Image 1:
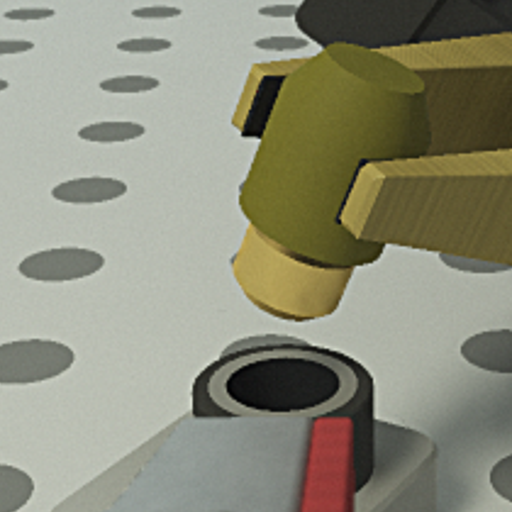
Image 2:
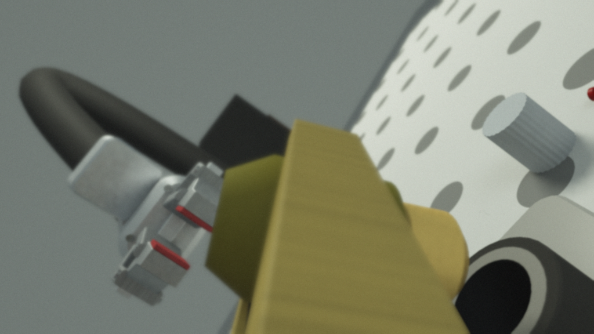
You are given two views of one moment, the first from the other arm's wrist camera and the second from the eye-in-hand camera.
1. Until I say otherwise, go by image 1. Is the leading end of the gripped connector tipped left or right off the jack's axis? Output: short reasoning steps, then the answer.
Leading end at [280, 298]
30 mm back along its center line: [349, 131]
If it were straight, that would be at [274, 114]
The difference has a component of 74.3 px right
At about 6.77 px/mm, that's 74.3 / 6.77 = 11.0 mm
Its tail end leans asin(11.0 / 30) = 22° that way, so its leading end points left
Final answer: Left
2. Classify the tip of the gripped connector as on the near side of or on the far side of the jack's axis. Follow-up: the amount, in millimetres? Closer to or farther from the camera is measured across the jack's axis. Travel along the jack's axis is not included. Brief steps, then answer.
Image 1: leading end at [280, 298], jack at [283, 383]
Image 2: leading end at [447, 263], jack at [488, 301]
Let g be the gap along the axis, d the offset away from image 1's camera, and s the offset to the right in image 1
s ≈ -0.1 mm
In image 1 it looks 13.4 mm out along the axis: 0.88 g + 0.47 d = 13.4
In image 2 it looks 8.5 mm out along the axis: 0.8 g - 0.56 d - 0.2 s = 8.5
Solving: g = 13.2 mm, d = 3.7 mm
Final answer: 3.7 mm to the far side
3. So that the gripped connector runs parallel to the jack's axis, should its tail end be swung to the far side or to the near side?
Far side
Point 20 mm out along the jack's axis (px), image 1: [279, 268]
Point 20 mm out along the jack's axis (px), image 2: [405, 243]
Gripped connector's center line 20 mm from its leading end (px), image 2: [338, 241]
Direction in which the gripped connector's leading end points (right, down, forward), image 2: [0.96, 0.22, 0.17]
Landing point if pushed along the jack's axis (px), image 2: [504, 303]
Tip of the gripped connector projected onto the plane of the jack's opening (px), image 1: [282, 373]
